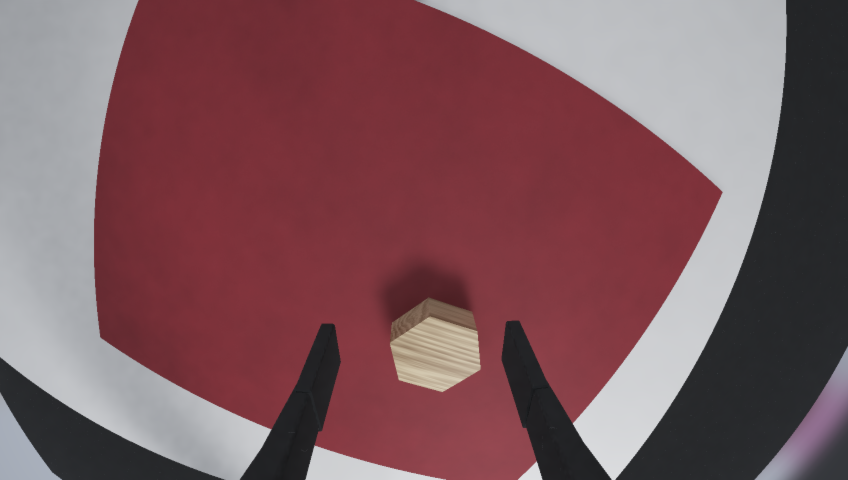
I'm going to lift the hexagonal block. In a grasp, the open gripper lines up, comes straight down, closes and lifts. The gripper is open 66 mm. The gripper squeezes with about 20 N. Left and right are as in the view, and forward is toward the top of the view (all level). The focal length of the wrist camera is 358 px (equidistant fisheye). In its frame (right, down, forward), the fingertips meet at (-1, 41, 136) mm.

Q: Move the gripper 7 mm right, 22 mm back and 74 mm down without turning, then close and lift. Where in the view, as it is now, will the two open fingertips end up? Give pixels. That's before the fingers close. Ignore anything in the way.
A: (376, 300) and (484, 298)

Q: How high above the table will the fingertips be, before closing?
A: 10 mm

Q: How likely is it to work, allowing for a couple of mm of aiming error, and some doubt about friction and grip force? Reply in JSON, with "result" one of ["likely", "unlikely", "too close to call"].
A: {"result": "unlikely"}

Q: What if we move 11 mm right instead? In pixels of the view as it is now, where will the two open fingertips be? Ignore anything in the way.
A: (365, 344) and (529, 339)

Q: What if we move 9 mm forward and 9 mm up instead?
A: (330, 338) and (511, 335)

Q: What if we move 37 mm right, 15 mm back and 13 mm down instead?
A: (428, 355) and (568, 346)

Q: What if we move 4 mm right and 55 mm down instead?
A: (365, 283) and (489, 281)

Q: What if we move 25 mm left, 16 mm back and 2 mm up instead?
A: (287, 373) and (440, 377)

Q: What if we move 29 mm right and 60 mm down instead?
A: (412, 278) and (530, 275)

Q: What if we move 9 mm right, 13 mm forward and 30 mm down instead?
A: (367, 281) and (511, 278)

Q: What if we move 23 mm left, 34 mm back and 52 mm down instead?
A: (322, 337) and (437, 337)
